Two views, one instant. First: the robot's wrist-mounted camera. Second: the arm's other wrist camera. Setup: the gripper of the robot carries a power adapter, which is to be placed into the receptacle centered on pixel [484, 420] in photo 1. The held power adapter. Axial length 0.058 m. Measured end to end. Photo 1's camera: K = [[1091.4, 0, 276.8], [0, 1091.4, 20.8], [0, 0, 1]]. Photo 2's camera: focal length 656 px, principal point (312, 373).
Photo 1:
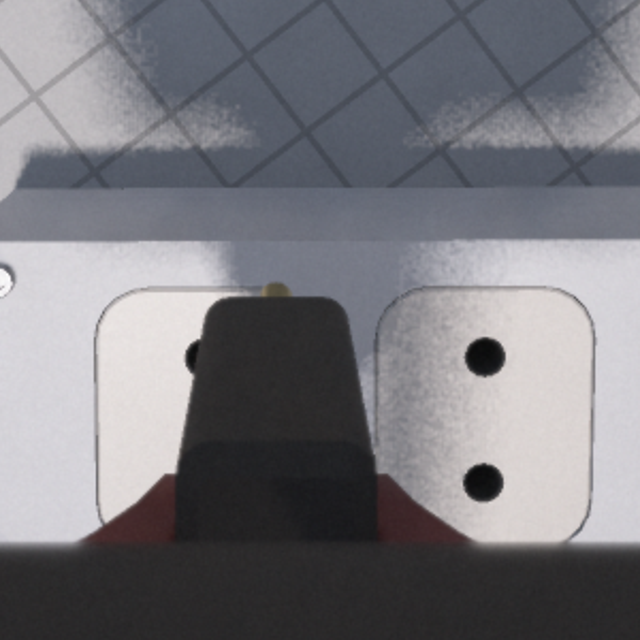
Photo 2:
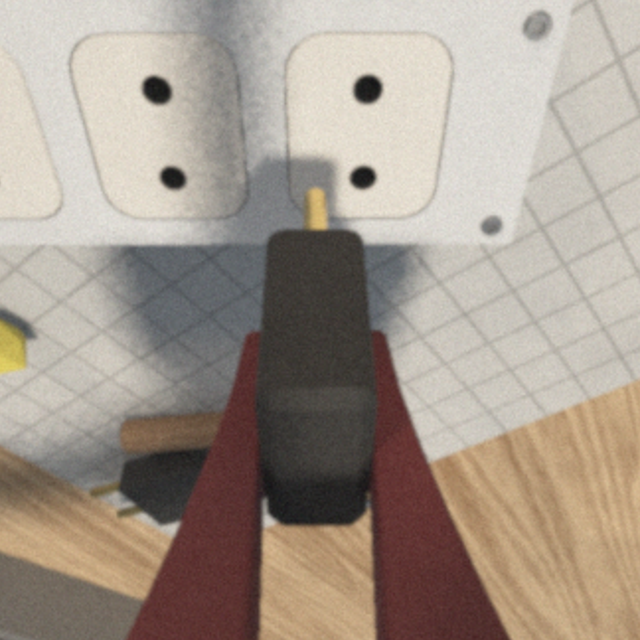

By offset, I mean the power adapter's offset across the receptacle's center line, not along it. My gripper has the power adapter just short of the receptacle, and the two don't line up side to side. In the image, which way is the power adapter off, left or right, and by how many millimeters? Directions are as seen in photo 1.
Left, 26.0 mm
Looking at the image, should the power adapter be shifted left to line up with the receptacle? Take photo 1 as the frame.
No
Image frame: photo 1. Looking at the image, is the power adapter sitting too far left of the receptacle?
Yes
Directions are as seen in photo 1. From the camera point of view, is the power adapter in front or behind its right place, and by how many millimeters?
In front, 21.4 mm
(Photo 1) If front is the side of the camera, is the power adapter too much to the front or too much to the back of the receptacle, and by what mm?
Too much to the front, 21.4 mm.
